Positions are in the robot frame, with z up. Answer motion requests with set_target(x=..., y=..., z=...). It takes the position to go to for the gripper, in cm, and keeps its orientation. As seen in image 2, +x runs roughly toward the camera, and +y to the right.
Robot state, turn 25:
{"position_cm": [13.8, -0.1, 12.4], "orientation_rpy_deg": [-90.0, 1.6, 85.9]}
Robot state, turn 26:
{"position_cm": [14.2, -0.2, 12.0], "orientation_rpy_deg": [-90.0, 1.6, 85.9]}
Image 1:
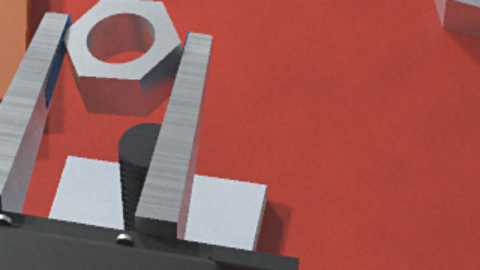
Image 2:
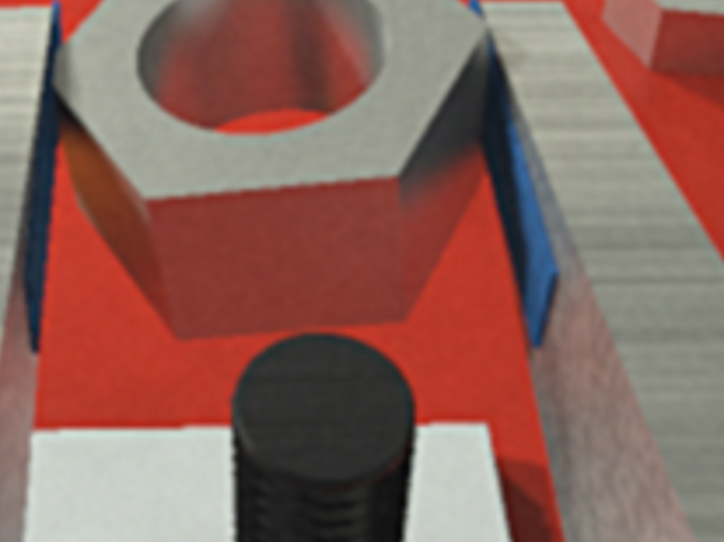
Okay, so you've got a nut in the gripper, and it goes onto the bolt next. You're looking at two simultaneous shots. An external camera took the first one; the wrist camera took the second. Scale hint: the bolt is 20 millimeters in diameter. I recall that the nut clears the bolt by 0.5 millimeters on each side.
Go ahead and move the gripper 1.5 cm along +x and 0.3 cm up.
set_target(x=15.7, y=-0.2, z=12.3)
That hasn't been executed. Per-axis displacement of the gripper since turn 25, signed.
[0.4, -0.1, -0.4]
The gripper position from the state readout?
[14.2, -0.2, 12.0]
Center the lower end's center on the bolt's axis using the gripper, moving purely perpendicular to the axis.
set_target(x=14.2, y=0.3, z=12.0)
